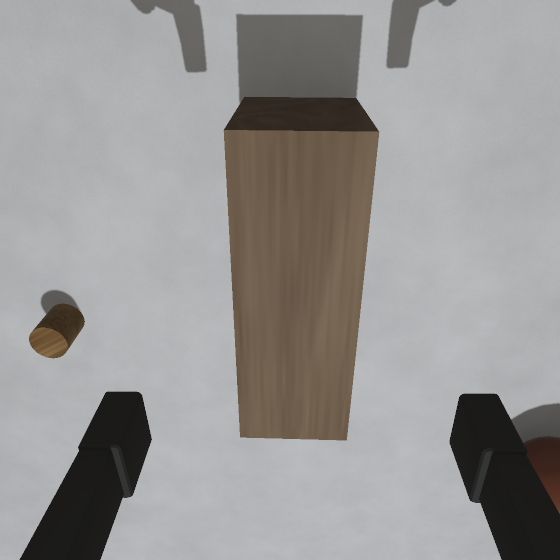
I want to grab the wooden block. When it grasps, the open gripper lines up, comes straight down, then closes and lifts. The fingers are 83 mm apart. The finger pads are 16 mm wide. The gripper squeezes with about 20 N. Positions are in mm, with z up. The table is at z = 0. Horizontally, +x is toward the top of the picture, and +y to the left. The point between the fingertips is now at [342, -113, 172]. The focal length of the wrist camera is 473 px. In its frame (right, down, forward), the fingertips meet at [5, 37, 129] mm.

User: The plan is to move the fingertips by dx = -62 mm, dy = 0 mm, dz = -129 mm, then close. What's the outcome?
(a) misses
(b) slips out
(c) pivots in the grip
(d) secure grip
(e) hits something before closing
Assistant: d
